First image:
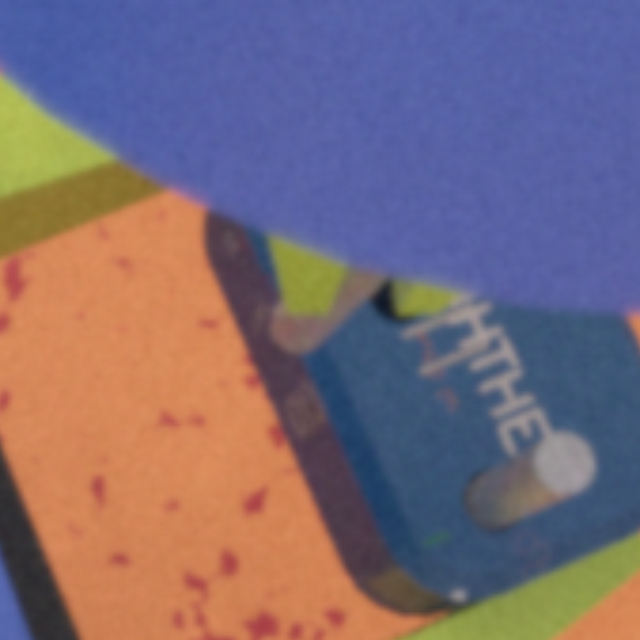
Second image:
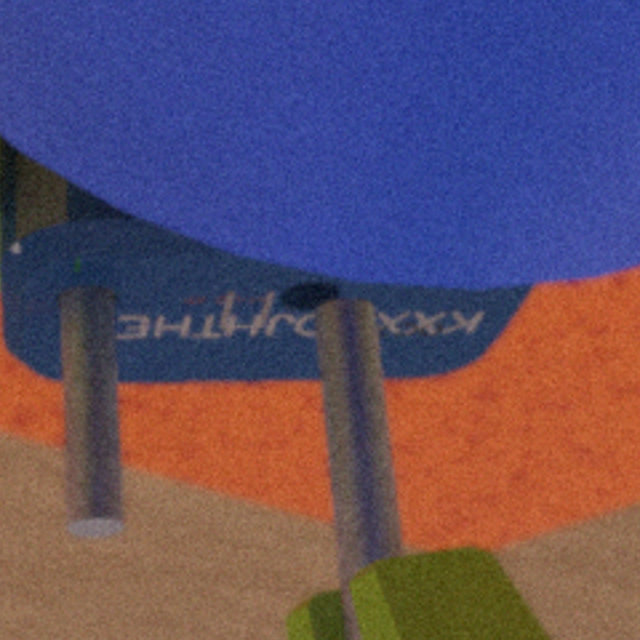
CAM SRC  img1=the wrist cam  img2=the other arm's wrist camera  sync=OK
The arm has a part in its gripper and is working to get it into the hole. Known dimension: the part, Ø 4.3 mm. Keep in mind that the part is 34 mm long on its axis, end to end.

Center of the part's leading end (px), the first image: (297, 325)
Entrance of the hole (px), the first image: (398, 293)
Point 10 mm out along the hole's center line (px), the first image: (425, 261)
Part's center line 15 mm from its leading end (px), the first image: (338, 281)
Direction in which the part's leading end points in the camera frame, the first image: [-0.14, 0.23, 0.96]
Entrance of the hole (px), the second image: (310, 297)
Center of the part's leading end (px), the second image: (344, 311)
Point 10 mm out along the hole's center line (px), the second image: (325, 410)
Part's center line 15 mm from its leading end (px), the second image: (366, 513)
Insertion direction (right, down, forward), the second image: [-0.04, -0.86, 0.51]
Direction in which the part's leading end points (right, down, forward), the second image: [0.00, -0.87, 0.49]
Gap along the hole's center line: 7.0 mm
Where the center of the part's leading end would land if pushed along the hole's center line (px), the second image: (331, 229)
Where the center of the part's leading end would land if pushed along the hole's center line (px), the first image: (284, 345)
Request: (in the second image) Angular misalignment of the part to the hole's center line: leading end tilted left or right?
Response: Right
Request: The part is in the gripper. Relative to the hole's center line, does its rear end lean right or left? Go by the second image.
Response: Left
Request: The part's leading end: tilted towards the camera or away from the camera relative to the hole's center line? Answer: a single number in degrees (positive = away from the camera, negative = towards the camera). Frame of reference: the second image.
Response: -1
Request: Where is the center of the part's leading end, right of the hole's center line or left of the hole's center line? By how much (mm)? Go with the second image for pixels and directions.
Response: Right, 2.4 mm
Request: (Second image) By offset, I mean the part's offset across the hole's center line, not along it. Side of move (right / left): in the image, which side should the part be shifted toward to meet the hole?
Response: Left
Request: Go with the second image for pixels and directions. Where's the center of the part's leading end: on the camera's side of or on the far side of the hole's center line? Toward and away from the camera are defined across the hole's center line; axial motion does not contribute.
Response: Camera's side
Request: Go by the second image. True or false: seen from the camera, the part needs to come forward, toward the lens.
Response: False
